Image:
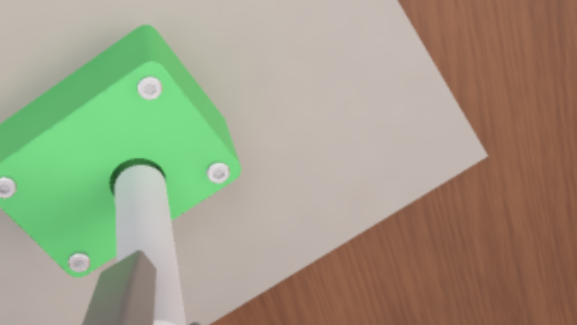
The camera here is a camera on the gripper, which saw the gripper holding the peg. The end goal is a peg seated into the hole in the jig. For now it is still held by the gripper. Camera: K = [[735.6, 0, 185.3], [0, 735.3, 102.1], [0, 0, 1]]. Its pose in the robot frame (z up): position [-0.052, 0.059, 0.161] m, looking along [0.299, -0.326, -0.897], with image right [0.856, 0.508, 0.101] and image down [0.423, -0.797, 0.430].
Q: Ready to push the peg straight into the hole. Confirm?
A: Yes. It's lined up and straight, so push it straight in.
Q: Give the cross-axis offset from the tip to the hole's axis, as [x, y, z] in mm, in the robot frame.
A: [-0.4, -0.4, 0.0]
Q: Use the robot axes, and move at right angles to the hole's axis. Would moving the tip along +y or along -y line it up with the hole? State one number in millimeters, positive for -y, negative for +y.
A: 0.4
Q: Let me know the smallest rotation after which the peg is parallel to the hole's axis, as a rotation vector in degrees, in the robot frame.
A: [0, 0, 0]
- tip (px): (140, 187)
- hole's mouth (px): (137, 182)
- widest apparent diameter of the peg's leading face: 51 px
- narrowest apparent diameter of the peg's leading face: 43 px
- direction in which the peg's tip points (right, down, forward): [-0.10, -0.43, 0.90]
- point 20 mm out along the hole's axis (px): (141, 228)
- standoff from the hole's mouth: 2.3 mm
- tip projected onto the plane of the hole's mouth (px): (140, 182)
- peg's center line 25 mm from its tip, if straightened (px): (145, 246)
